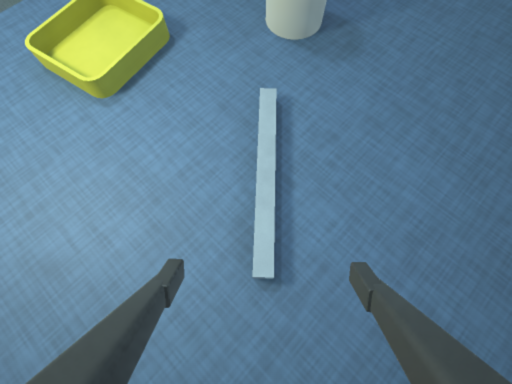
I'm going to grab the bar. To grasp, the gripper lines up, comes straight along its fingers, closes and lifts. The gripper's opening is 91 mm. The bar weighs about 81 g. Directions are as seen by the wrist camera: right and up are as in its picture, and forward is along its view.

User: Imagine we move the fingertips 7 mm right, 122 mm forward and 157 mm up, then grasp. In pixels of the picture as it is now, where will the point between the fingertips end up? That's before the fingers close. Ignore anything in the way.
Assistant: (268, 77)

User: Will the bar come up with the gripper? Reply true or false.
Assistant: false

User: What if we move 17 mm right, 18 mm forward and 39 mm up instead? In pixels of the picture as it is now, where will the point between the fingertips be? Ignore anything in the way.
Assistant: (292, 198)

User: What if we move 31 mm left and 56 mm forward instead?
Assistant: (223, 249)

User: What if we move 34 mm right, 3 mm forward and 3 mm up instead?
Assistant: (326, 263)

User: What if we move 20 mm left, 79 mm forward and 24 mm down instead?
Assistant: (238, 271)
